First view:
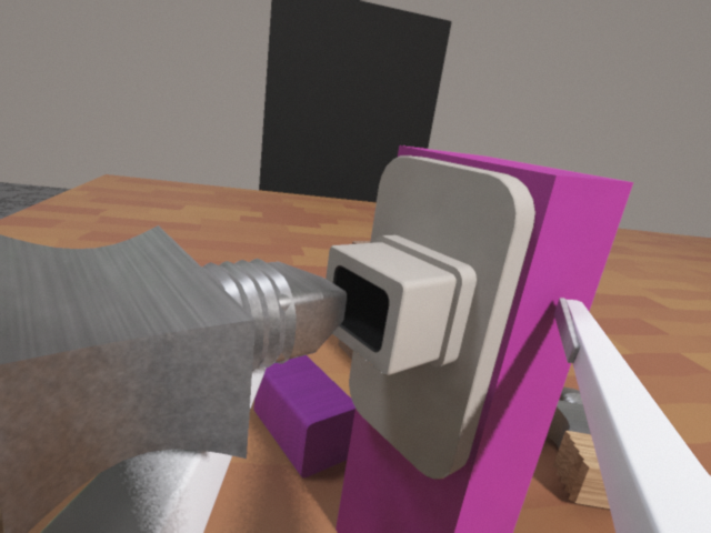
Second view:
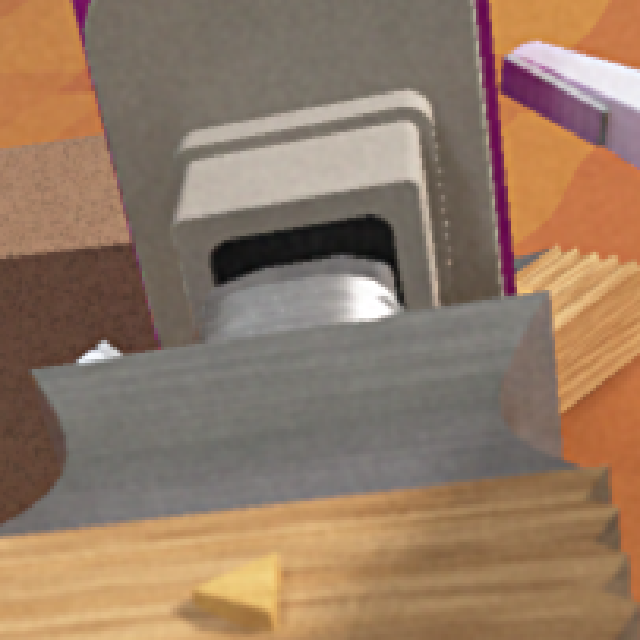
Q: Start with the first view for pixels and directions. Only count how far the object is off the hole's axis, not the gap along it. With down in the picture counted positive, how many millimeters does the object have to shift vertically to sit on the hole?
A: 3.2 mm
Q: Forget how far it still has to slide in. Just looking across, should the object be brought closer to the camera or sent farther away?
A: farther away
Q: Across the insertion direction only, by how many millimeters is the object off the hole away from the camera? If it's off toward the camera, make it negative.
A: -3.0 mm
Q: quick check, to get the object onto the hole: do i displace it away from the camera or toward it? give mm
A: away from the camera, 3.0 mm
